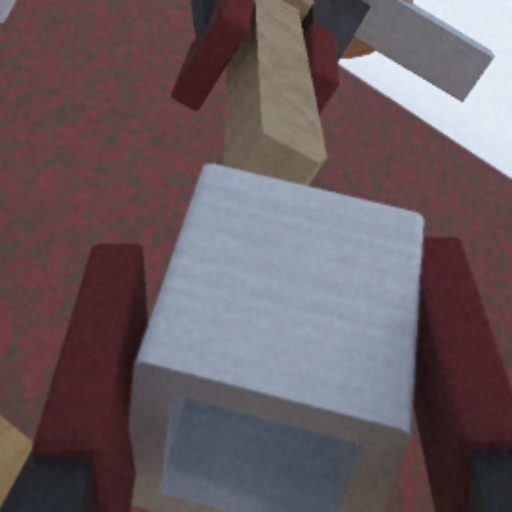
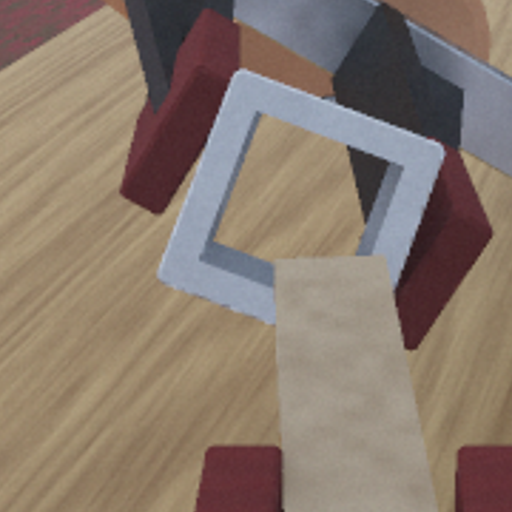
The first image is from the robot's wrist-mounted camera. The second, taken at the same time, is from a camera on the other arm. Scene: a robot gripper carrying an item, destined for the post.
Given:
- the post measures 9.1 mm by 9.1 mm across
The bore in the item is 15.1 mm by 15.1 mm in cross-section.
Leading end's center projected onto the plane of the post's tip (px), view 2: (309, 299)
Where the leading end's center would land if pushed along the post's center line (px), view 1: (288, 177)
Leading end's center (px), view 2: (302, 213)
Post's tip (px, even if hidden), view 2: (329, 302)
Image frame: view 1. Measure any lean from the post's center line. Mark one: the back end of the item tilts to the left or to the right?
left
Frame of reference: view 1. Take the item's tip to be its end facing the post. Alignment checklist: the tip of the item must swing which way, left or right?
left
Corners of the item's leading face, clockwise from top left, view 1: (203, 159), (426, 212), (381, 349), (185, 299)
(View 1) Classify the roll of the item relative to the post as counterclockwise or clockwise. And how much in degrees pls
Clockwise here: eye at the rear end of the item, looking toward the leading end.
22.1° counterclockwise
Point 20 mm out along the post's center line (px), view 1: (282, 272)
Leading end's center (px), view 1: (296, 259)
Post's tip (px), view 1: (274, 173)
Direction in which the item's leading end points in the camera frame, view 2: [0.05, -0.07, -1.00]
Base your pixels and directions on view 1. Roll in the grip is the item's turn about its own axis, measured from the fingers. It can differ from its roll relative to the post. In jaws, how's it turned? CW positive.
+8.7°
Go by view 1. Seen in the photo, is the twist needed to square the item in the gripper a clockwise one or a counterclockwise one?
It's a counterclockwise twist.
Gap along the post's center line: 16.9 mm
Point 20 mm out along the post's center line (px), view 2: (318, 201)
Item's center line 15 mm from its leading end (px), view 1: (269, 396)
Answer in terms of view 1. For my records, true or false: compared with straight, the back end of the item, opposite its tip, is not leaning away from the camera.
False
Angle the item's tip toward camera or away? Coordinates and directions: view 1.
away
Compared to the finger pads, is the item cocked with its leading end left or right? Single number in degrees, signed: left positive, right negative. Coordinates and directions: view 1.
-11.3
